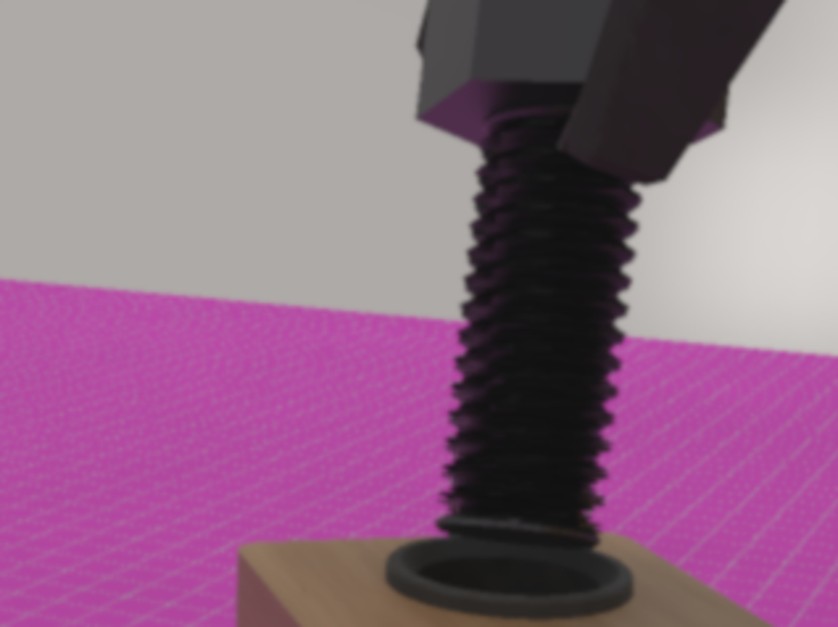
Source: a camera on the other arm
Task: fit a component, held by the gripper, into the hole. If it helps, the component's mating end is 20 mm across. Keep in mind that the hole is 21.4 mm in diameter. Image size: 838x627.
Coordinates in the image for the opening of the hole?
(508, 564)

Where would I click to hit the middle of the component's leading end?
(516, 539)

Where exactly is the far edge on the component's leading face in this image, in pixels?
(514, 544)

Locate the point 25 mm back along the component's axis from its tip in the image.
(541, 327)

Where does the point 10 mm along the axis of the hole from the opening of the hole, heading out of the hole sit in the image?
(515, 481)

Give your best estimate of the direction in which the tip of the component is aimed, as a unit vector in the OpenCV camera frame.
[-0.12, 0.99, -0.02]

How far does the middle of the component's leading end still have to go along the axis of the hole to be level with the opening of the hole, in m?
0.0031 m

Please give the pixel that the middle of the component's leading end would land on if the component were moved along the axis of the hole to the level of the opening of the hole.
(514, 564)

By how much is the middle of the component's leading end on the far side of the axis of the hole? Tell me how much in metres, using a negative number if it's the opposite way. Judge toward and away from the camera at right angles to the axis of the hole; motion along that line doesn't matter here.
0.0003

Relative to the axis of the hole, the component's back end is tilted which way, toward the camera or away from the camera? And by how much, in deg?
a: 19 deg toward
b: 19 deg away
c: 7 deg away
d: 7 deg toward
b

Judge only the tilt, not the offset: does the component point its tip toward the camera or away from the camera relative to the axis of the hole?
toward

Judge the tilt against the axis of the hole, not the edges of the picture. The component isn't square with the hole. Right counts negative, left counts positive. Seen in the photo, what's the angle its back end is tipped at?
-2°

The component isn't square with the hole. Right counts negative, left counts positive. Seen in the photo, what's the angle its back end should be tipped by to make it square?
2°
